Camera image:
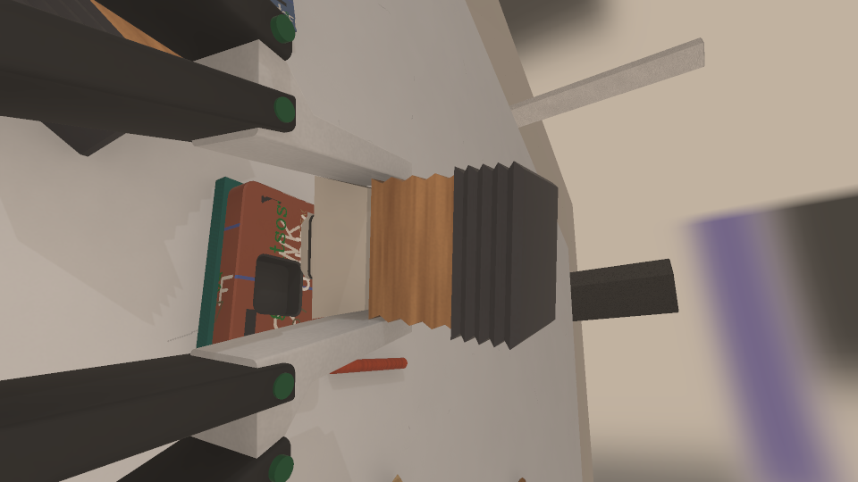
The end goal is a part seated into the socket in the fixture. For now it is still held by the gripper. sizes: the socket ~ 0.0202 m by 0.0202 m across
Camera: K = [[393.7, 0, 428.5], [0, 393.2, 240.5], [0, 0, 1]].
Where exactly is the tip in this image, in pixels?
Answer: [321, 246]

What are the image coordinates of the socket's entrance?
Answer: [280, 285]

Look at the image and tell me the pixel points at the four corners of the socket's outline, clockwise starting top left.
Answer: [258, 254], [302, 264], [299, 315], [254, 311]

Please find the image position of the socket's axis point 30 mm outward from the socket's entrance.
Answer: [341, 274]

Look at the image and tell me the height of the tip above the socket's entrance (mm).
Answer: 29.1

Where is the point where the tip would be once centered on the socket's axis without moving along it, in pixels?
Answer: [339, 274]

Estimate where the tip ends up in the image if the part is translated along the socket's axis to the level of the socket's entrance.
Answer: [261, 261]

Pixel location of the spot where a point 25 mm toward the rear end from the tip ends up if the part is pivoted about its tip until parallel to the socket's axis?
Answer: [384, 231]

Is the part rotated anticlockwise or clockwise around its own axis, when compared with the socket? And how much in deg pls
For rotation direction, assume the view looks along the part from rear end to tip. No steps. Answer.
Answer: 12.4° anticlockwise

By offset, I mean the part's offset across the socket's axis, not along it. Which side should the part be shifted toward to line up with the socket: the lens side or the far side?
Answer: the far side

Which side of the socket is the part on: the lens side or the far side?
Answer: the lens side

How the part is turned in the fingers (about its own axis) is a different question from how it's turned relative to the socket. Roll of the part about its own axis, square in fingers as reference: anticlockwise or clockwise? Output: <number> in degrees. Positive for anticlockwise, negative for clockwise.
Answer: 0.0

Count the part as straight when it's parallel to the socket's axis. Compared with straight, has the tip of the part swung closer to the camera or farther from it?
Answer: farther

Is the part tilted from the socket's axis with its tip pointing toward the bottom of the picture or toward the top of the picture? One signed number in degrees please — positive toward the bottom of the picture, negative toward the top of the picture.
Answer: -11.3

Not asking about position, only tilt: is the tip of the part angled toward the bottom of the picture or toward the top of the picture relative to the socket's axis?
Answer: Up
